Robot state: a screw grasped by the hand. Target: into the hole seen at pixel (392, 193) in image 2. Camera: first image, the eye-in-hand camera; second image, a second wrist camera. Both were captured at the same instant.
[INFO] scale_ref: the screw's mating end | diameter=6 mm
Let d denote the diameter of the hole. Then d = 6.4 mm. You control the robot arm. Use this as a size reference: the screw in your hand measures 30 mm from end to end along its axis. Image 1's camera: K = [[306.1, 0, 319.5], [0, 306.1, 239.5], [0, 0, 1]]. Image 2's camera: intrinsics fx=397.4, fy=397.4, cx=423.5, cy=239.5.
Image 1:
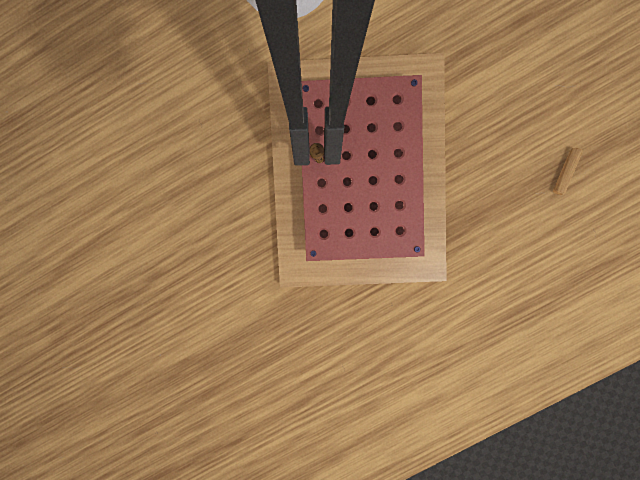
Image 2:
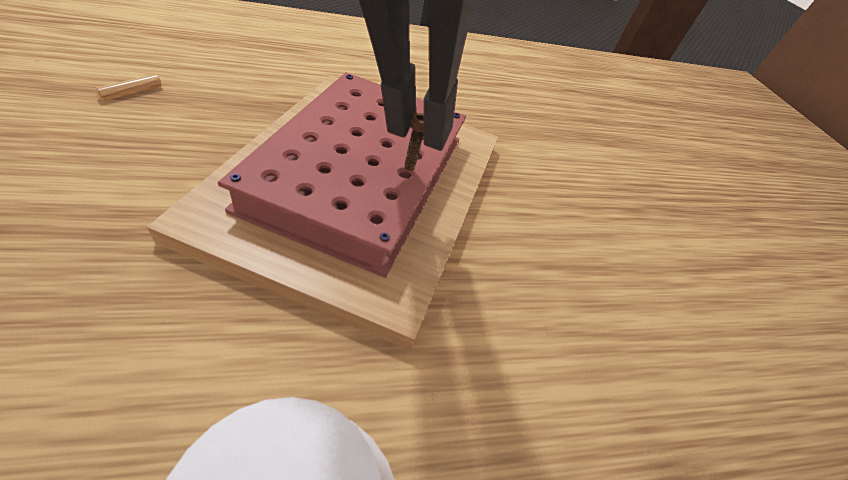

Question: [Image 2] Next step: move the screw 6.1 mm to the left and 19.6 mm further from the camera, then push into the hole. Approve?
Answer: Not yet. That move goes the wrong way. Swing the screw's rear end 2° to the left, pivoting on its tip. Move the screw 6.1 mm to the left and 19.6 mm nearer to the camera. Then slide it straight in.
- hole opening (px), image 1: (319, 129)
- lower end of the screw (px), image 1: (319, 159)
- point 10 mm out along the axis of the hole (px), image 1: (319, 125)
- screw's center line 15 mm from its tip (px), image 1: (318, 155)
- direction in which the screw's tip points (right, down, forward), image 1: [0.05, -0.09, 0.99]
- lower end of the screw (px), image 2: (409, 167)
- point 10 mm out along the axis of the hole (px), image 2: (394, 178)
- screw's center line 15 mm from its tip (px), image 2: (415, 144)
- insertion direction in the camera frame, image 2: [-0.18, 0.64, 0.74]
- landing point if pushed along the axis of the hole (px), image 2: (408, 170)
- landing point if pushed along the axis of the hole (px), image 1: (319, 159)
